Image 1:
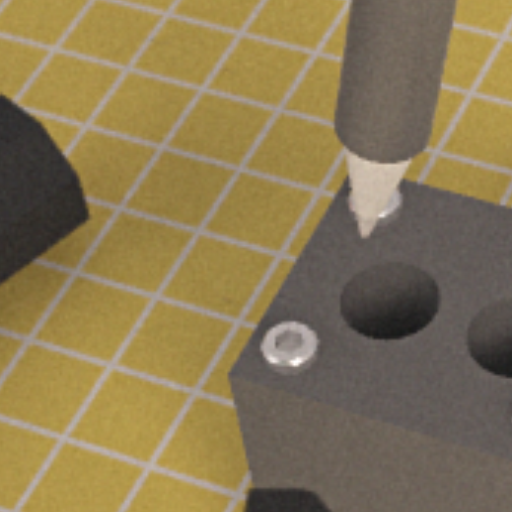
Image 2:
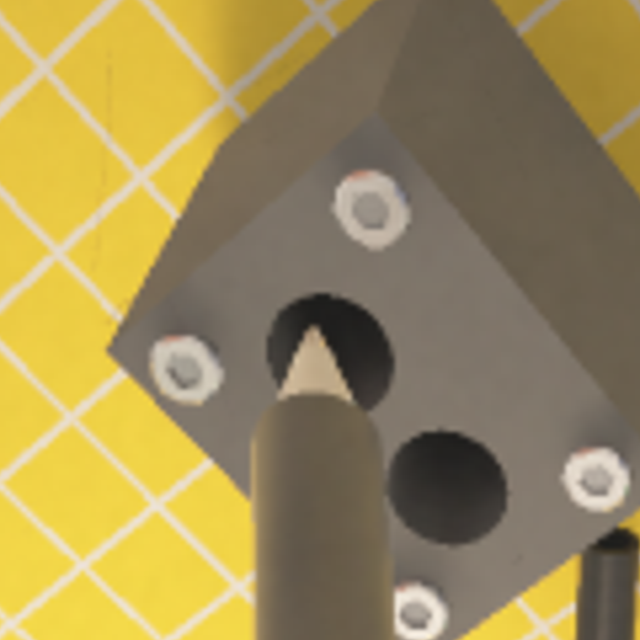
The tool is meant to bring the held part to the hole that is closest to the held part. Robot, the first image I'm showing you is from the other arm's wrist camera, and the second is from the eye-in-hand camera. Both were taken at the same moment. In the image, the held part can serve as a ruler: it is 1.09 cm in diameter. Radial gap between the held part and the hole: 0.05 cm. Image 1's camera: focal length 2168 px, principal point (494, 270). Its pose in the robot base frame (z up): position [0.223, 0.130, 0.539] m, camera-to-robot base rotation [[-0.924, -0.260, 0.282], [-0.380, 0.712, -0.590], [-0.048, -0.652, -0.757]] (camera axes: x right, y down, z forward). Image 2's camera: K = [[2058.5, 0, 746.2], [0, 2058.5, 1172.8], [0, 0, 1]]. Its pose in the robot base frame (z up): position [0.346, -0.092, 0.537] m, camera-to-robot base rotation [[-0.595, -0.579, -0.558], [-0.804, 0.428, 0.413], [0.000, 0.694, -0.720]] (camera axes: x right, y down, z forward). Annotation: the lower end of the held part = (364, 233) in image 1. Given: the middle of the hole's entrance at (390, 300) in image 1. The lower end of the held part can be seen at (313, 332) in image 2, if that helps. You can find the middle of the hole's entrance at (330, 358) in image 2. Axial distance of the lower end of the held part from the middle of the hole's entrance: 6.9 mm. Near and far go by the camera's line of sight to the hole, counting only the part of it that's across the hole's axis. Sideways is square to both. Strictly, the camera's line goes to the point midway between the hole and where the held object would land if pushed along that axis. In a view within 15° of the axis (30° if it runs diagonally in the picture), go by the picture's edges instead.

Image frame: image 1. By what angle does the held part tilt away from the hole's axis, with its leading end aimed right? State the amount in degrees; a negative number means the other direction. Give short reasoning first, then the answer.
Leading end at (364, 233)
30 mm back along its center line: (394, 55)
If it were straight, that would be at (338, 45)
The difference has a component of 54.0 px right
At about 9.42 px/mm, that's 54.0 / 9.42 = 5.7 mm
Its back end leans asin(5.7 / 30) = 11° that way, so its leading end points left
So: -11
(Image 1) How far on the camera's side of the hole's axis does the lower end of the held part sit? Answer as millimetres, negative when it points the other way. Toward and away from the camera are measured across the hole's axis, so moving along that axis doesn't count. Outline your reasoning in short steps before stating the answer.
Image 1: leading end at (364, 233), hole at (390, 300)
Image 2: leading end at (313, 332), hole at (330, 358)
Let g be the gap along the axis, d the offset away from image 1's camera, and s the offset to the right in image 1
s ≈ -1.9 mm
In image 1 it looks 8.1 mm out along the axis: 0.65 g + 0.76 d = 8.1
In image 2 it looks -1.4 mm out along the axis: 0.42 g - 0.91 d - 0.05 s = -1.4
Solving: g = 6.8 mm, d = 4.8 mm
So: -4.8
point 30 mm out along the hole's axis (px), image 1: (366, 120)
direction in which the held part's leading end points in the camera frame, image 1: [-0.15, 0.61, 0.78]
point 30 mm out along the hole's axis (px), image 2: (278, 505)
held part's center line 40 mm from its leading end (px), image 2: (323, 604)
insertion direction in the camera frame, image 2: [0.00, -0.69, 0.72]
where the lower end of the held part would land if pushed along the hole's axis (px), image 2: (324, 302)
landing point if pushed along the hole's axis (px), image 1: (370, 272)
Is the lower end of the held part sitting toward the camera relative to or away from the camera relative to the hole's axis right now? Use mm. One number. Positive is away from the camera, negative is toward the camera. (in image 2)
-4.7
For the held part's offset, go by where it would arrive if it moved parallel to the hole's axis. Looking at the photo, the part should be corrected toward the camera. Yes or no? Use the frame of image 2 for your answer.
No
